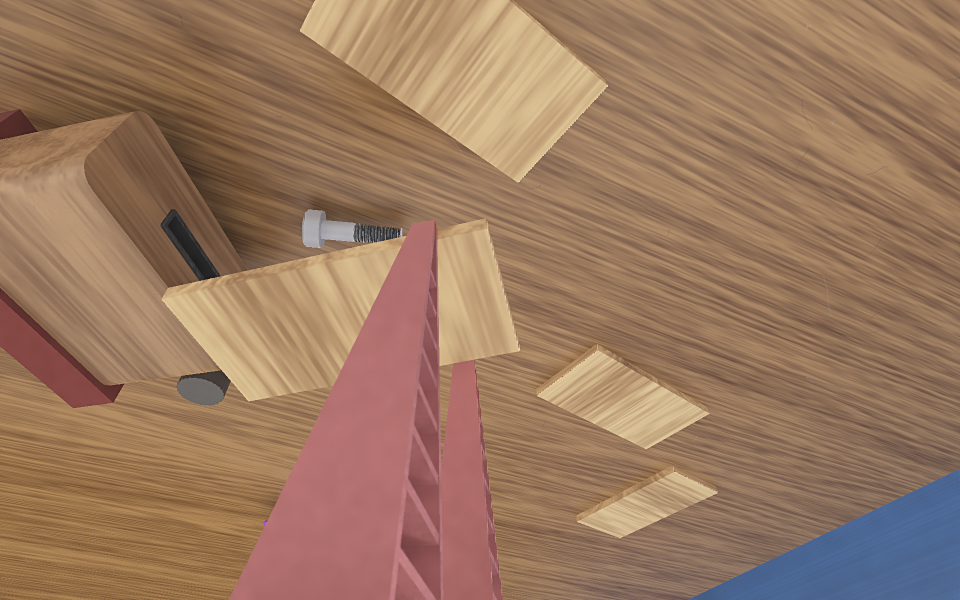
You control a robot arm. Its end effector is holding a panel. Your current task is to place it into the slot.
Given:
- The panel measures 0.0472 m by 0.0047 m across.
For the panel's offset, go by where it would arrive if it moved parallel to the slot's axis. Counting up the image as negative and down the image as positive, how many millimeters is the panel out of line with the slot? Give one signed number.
+24.8 mm

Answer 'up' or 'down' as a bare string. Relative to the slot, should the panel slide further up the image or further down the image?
up

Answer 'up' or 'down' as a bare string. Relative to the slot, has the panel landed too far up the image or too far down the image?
down

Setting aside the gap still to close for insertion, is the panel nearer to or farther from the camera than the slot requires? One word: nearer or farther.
nearer

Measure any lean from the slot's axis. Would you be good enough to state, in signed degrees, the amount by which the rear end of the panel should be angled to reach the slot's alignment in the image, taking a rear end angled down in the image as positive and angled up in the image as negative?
+3°

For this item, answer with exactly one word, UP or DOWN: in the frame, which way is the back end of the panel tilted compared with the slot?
UP
